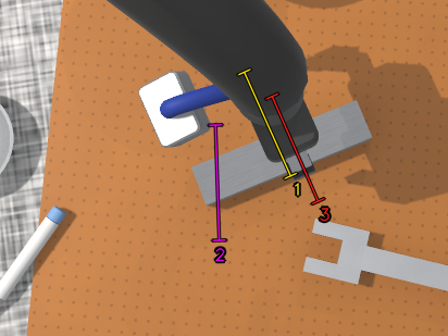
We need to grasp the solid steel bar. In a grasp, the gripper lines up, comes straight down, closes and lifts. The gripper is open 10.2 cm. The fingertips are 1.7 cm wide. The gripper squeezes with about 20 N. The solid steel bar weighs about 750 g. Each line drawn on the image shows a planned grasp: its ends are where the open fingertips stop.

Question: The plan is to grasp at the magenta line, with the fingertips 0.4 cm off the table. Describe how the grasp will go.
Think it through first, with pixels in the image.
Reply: Open fingertips: (215, 125) and (219, 240)
Way in: clear.
The fingers overlap it by 1.3 cm from their tips.
Width at the pads: 4.4 cm
Once gripped, the pads press on it about 20° from head-on.
Weight: about 750 g
Center of mass: (282, 153), 6.2 cm horizontally from the middle of where it's gripped
That's more twist than the pads can resist.
Answer: It swings in the fingers, since they grip too far from its center of mass.
